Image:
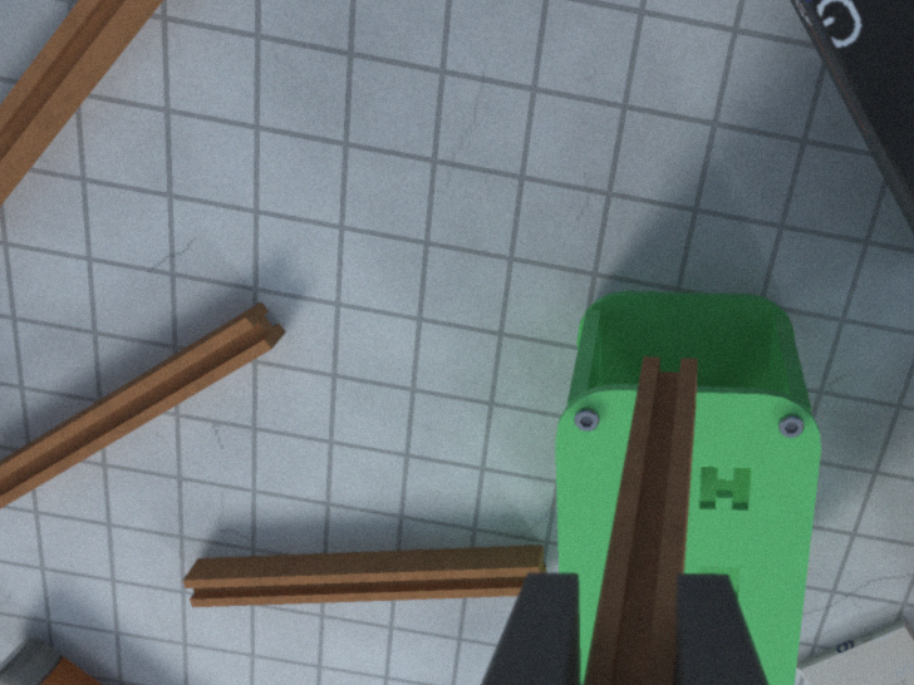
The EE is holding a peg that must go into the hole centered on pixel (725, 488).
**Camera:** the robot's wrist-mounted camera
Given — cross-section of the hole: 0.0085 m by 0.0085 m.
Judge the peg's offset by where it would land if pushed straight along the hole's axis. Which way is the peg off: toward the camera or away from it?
Toward the camera, 26.5 mm.

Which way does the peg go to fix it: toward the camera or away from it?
Away from the camera, 26.5 mm.

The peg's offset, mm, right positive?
-8.3 mm

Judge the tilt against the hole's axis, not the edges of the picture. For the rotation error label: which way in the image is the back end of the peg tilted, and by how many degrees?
Left, 3°

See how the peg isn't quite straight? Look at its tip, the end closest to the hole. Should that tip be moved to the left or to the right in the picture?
Left
